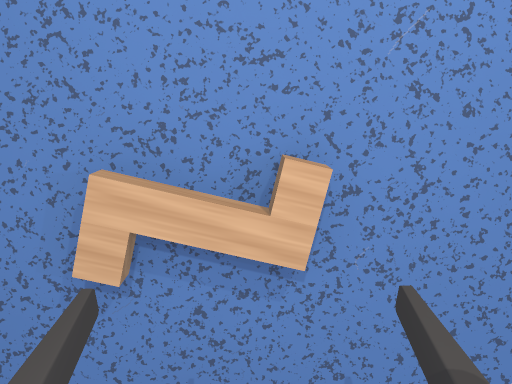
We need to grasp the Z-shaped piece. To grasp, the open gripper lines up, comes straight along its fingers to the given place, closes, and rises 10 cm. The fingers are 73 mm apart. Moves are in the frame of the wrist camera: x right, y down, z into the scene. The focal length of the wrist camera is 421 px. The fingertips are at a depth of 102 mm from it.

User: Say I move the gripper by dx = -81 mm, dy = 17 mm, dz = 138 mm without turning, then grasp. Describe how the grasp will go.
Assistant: It's held firmly, and lifts cleanly.

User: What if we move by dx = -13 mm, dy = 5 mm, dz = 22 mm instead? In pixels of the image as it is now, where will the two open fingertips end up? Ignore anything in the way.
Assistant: [79, 296] and [327, 293]

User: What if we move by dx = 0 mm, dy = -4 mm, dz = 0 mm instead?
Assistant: [96, 281] and [397, 278]
